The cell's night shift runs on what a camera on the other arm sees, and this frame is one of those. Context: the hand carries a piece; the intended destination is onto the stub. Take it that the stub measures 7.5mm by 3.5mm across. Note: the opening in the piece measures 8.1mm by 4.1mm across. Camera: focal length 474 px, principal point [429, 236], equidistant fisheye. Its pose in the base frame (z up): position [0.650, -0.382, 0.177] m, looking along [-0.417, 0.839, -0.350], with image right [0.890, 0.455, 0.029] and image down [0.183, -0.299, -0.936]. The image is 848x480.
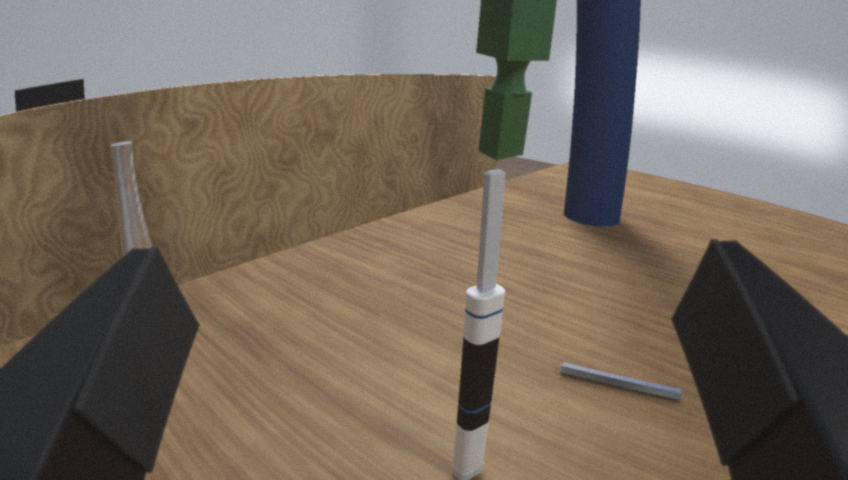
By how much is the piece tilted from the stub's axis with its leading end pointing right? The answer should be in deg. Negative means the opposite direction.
-3.7

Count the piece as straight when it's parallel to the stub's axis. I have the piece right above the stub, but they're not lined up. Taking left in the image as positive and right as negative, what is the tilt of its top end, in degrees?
-3.7°

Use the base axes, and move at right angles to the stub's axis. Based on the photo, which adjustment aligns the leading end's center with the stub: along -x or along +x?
-x

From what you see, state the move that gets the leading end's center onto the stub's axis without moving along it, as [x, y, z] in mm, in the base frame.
[-1.0, -2.0, 0.0]

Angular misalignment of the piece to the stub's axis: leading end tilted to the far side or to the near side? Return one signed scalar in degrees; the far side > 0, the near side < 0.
+9.2

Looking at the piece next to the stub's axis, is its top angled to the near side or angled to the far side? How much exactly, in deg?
9.2 deg to the near side

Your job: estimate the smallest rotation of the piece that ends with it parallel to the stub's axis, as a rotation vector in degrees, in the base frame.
[-8, -6, 0]

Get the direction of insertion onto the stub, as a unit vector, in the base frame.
[0.00, 0.00, -1.00]
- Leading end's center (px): [500, 153]
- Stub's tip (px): [495, 170]
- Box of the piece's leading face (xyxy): [477, 146, 524, 160]
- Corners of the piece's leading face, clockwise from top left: [477, 151], [505, 146], [524, 155], [495, 160]
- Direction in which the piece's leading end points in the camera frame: [-0.07, 0.86, 0.50]
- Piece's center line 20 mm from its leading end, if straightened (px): [504, 94]
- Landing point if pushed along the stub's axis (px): [499, 170]
